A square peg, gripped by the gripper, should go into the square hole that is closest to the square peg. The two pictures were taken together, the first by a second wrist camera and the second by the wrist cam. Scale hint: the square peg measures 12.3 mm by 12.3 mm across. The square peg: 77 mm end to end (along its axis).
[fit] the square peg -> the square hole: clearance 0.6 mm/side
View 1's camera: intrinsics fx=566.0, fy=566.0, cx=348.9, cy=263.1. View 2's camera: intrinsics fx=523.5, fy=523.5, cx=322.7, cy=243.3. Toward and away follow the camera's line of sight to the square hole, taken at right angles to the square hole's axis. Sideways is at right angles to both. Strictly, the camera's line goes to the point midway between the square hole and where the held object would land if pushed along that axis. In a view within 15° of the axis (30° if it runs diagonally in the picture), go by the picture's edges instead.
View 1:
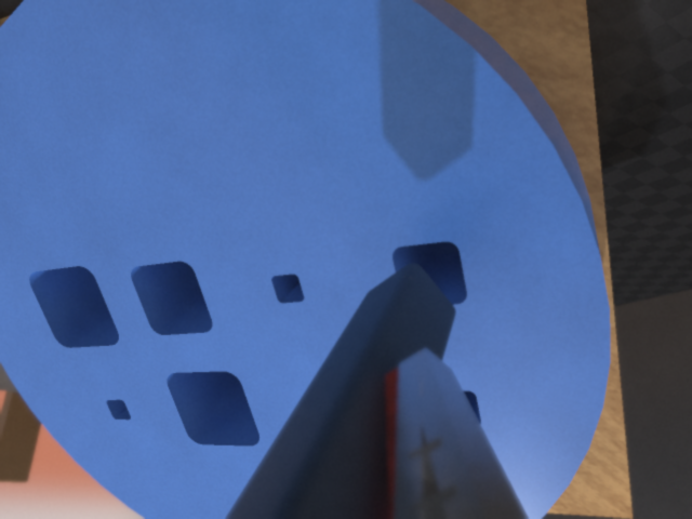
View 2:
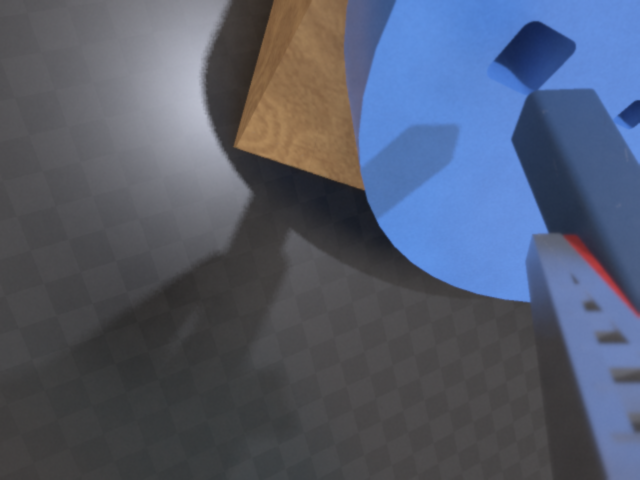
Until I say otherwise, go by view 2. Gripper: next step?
Twist the square peg 28° clockwise, as seen from its rear end. Shift the square peg 0.0014 m to the right and 0.0007 m nearer to the camera. Then guide it straight in.
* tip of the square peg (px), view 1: [410, 304]
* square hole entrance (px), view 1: [429, 275]
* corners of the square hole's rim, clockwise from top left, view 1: [389, 247], [457, 240], [469, 303], [403, 308]
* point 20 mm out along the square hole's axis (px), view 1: [406, 324]
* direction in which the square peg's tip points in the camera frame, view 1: [0.30, -0.38, 0.87]
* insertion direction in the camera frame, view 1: [0.31, -0.39, 0.87]
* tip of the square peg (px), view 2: [551, 117]
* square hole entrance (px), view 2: [530, 60]
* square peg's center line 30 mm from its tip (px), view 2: [617, 250]
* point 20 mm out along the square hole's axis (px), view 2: [566, 126]
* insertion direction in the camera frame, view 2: [-0.07, -0.79, 0.60]
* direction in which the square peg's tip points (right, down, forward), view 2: [-0.05, -0.79, 0.61]
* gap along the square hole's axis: 0.0158 m
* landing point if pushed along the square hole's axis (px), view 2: [525, 66]
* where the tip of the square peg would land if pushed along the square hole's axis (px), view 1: [427, 268]

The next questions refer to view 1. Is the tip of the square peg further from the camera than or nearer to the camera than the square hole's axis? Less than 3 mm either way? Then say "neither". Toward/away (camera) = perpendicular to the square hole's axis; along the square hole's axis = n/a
neither

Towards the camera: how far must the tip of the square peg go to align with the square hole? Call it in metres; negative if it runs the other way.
-0.0013

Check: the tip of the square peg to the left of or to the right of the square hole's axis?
left

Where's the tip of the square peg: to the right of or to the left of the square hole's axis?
left
